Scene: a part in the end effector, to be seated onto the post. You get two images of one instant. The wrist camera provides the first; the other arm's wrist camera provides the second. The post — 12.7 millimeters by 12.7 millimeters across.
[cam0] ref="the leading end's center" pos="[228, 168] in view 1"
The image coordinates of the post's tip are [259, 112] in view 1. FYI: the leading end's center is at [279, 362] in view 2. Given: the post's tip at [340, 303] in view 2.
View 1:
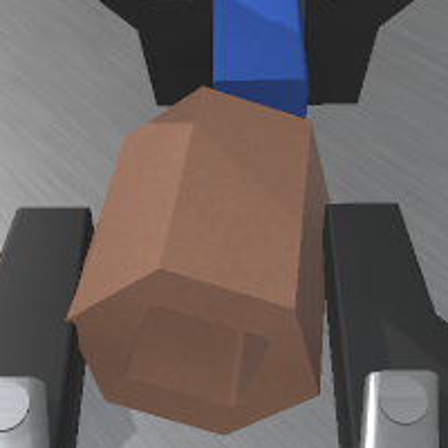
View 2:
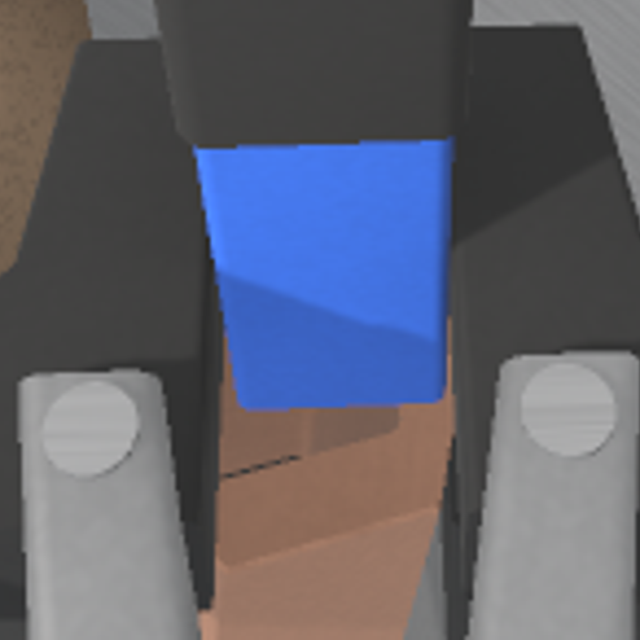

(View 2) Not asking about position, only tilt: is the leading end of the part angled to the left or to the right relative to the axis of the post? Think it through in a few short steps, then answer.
Leading end at [279, 362]
20 mm back along its center line: [256, 507]
If it were straight, that would be at [293, 474]
The difference has a component of 39.7 px to the left
At about 13.76 px/mm, that's 39.7 / 13.76 = 2.9 mm
Its tail end leans asin(2.9 / 20) = 8° that way, so its leading end points to the right
Final answer: Right
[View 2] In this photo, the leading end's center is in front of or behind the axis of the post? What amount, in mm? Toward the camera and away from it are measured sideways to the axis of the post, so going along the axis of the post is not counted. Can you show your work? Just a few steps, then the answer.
View 2: leading end at [279, 362], post at [340, 303]
View 1: leading end at [228, 168], post at [259, 112]
Let g be the gap along the axis, d the offset away from view 2's camera, and s the offset to the right in view 2
s ≈ -4.2 mm
In view 2 it looks 3.3 mm out along the axis: 0.41 g - 0.91 d - 0.04 s = 3.3
In view 1 it looks 6.9 mm out along the axis: 0.74 g + 0.66 d + 0.09 s = 6.9
Solving: g = 9.2 mm, d = 0.7 mm
Final answer: 0.7 mm behind
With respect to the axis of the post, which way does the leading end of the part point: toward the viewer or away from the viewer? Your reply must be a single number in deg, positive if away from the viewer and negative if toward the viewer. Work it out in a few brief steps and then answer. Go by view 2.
Leading end at [279, 362]
20 mm back along its center line: [256, 507]
If it were straight, that would be at [293, 474]
The difference has a component of 28.9 px toward the viewer
At about 14.23 px/mm, that's 28.9 / 14.23 = 2.0 mm
Its tail end leans asin(2.0 / 20) = 6° that way, so its leading end points away from the viewer
Final answer: 6
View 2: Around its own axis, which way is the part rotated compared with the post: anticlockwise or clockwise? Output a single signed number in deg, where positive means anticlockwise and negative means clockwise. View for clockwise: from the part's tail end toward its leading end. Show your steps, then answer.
Across its leading end, its midline runs from [84, 413] to [462, 314]
Matched to the post, that would run from [80, 357] to [474, 367]
So it's rolled about 17° clockwise
Final answer: -17
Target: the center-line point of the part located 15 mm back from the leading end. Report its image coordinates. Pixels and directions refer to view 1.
[212, 260]
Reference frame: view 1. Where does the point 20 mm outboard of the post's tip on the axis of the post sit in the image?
[264, 237]
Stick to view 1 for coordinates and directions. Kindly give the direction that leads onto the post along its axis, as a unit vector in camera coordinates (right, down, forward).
[-0.02, -0.64, 0.77]
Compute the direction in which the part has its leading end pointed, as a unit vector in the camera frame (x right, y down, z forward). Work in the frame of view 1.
[0.11, -0.54, 0.83]
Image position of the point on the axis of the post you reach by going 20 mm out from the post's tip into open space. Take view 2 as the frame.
[348, 427]
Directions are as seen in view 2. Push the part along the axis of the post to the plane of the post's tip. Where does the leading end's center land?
[272, 301]
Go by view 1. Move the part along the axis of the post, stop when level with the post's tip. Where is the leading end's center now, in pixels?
[228, 114]
